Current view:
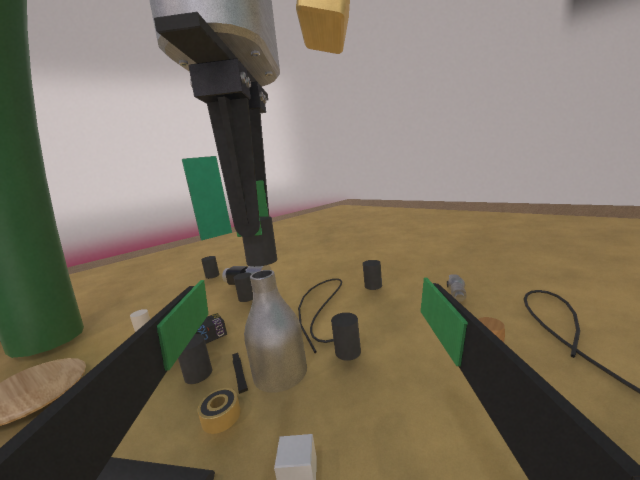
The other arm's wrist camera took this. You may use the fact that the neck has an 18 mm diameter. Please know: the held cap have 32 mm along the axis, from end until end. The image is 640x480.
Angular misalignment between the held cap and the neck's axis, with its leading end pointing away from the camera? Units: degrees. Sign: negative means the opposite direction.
-2
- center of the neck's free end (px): (262, 274)
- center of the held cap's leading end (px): (262, 261)
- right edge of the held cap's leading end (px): (277, 259)
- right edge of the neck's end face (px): (274, 271)
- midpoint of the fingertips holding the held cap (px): (254, 232)
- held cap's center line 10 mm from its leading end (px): (260, 248)
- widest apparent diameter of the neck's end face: 25 px
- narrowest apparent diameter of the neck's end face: 8 px
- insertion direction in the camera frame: [0.12, 0.96, 0.25]
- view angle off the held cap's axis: 74°
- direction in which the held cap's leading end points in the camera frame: [0.10, 0.97, 0.21]
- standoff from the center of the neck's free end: 10 mm
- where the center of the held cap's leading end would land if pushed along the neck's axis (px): (264, 273)
